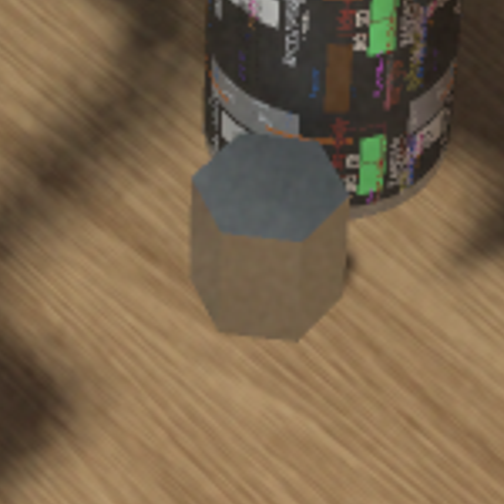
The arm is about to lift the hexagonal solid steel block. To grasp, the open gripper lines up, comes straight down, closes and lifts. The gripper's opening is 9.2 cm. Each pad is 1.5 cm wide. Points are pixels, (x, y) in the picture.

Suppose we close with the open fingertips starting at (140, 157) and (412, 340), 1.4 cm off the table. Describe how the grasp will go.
It's held firmly, and lifts cleanly.
